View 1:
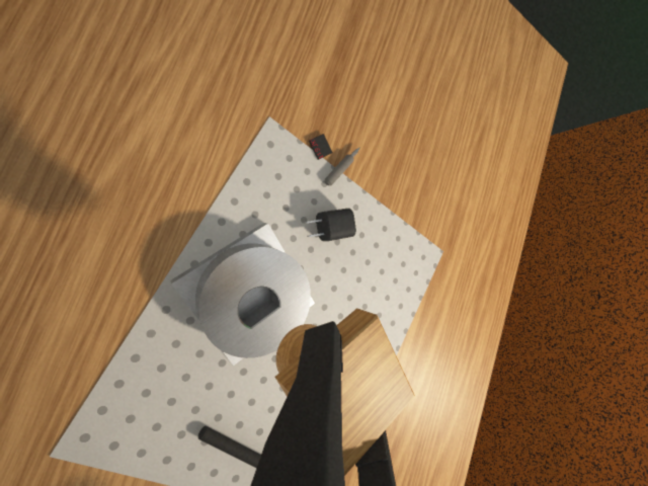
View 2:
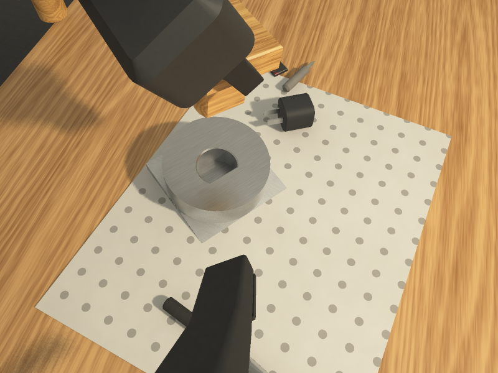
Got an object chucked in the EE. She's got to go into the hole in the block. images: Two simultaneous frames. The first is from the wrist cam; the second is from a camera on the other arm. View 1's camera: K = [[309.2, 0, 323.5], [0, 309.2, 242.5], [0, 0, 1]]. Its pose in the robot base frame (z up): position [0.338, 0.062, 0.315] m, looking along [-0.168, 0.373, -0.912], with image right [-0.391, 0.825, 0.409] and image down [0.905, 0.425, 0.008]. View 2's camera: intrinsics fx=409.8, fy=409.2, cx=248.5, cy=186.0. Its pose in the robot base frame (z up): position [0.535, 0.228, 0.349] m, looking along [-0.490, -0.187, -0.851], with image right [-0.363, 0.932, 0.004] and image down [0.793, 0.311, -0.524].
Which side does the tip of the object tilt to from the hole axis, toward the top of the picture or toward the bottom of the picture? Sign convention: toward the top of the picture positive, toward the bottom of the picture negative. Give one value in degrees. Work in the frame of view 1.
-5

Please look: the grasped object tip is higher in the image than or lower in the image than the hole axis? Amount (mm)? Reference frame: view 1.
higher, 0.1 mm

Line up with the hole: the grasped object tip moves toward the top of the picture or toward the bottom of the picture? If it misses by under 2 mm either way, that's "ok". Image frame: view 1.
ok

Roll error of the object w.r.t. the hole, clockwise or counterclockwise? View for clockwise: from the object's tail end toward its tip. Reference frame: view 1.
clockwise

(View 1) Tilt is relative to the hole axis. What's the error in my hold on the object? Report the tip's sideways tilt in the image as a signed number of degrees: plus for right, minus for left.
-3°

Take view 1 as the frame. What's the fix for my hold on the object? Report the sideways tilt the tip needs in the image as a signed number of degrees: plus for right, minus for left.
3°
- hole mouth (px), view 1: (259, 308)
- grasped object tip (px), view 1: (304, 354)
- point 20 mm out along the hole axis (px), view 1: (267, 316)
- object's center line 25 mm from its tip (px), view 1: (327, 370)
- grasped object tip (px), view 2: (218, 100)
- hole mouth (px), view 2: (217, 165)
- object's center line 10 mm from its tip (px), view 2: (219, 89)
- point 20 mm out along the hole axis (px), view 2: (217, 153)
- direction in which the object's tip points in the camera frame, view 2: [-0.11, 0.52, 0.85]
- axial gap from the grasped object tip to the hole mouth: 86.4 mm
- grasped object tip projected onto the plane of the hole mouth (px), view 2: (217, 165)
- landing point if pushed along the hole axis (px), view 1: (259, 308)
